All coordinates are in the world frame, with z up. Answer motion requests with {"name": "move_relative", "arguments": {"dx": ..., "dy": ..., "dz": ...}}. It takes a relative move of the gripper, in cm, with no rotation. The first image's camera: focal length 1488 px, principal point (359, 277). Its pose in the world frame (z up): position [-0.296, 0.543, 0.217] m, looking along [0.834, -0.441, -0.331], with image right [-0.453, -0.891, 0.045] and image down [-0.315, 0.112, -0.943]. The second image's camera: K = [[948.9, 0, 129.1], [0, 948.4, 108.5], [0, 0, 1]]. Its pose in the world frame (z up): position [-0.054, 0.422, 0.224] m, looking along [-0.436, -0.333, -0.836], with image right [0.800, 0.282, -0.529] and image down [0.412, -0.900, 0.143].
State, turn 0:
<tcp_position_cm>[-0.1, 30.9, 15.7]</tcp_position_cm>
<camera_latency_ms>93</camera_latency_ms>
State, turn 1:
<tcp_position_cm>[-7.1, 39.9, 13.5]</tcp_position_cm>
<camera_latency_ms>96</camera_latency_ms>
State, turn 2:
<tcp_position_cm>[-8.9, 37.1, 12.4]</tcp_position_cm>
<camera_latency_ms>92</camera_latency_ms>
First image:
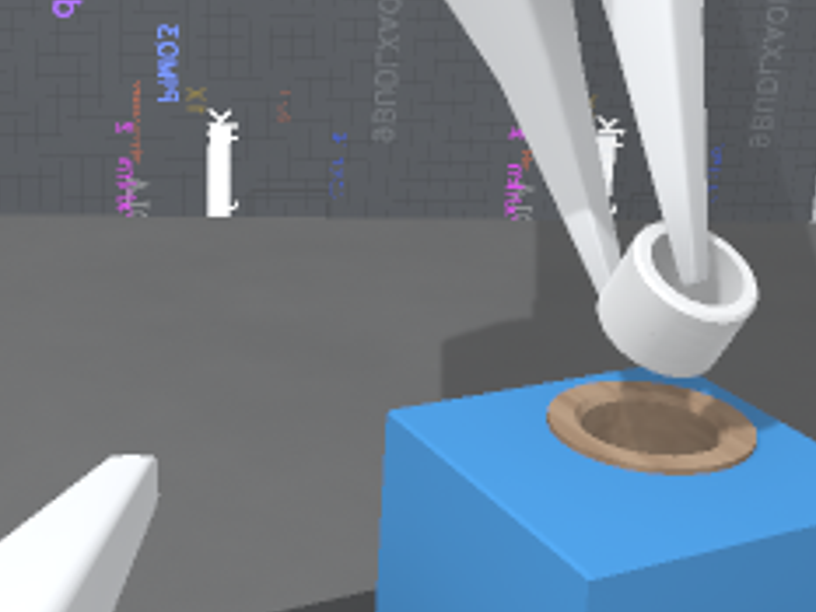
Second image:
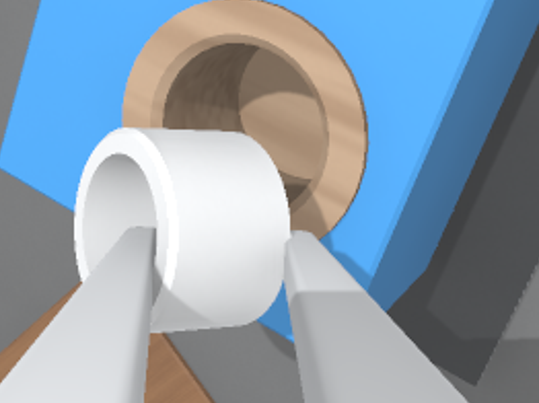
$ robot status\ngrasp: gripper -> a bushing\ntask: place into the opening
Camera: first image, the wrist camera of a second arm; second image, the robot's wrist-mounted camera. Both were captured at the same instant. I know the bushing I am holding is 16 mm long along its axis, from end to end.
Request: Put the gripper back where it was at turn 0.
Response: {"name": "move_relative", "arguments": {"dx": 8.8, "dy": -6.2, "dz": 3.3}}
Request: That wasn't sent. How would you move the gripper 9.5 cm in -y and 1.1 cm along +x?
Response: {"name": "move_relative", "arguments": {"dx": 1.1, "dy": -9.5, "dz": 0.0}}
